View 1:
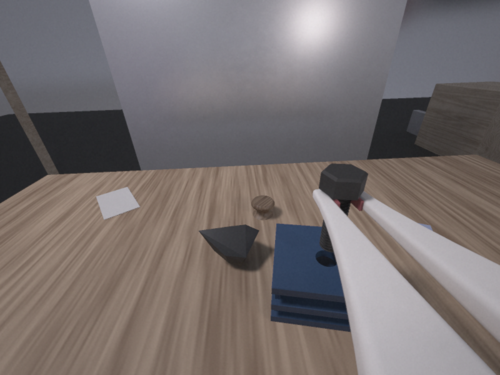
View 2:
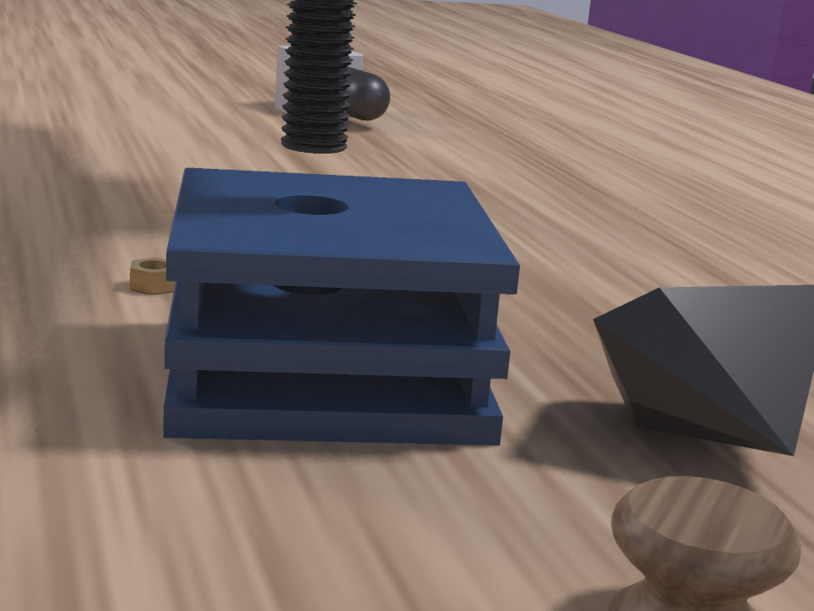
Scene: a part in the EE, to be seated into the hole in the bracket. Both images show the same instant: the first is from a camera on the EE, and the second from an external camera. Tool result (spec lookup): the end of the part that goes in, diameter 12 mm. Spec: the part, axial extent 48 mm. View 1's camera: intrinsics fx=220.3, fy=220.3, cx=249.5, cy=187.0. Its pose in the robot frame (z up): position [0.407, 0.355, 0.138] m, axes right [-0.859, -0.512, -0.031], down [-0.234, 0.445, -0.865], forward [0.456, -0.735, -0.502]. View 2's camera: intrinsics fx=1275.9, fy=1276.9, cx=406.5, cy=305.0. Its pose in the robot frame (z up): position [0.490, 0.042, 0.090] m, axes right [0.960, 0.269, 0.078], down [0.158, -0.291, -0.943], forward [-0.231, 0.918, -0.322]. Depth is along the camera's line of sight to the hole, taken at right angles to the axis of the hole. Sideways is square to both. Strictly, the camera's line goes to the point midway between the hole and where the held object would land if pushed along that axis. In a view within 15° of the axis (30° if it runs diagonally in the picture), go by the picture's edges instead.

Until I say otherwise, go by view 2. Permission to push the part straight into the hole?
Yes. It's lined up and straight, so slide it straight in.
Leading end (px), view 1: [329, 245]
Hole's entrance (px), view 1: [326, 258]
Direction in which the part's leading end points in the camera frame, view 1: [0.03, 0.86, 0.50]
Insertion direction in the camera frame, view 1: [0.03, 0.86, 0.50]
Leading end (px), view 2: [314, 146]
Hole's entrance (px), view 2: [311, 204]
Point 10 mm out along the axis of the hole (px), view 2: [314, 149]
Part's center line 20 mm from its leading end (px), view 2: [320, 30]
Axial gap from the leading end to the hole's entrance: 11 mm
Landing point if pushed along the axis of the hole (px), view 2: [310, 205]
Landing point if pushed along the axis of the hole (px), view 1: [326, 258]
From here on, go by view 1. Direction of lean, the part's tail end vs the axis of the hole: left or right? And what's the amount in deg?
0°
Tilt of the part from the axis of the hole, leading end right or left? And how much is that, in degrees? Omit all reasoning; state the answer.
0°
